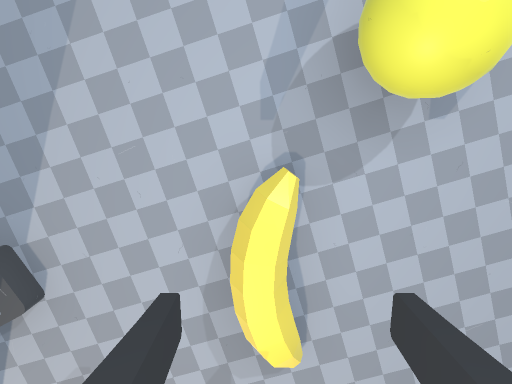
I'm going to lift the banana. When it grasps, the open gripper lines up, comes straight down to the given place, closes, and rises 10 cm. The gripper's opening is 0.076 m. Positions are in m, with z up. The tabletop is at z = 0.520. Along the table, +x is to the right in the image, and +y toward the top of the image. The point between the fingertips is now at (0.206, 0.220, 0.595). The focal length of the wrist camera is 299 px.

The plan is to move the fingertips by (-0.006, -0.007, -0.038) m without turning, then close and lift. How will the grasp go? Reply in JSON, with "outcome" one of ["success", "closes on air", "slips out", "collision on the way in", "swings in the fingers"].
{"outcome": "closes on air"}

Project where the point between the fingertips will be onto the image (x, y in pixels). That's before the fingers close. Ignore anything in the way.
(267, 279)

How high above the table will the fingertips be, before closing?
0.037 m

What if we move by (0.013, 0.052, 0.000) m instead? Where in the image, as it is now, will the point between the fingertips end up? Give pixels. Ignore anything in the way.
(328, 170)

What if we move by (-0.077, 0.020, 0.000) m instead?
(67, 261)

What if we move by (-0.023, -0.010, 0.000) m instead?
(221, 336)
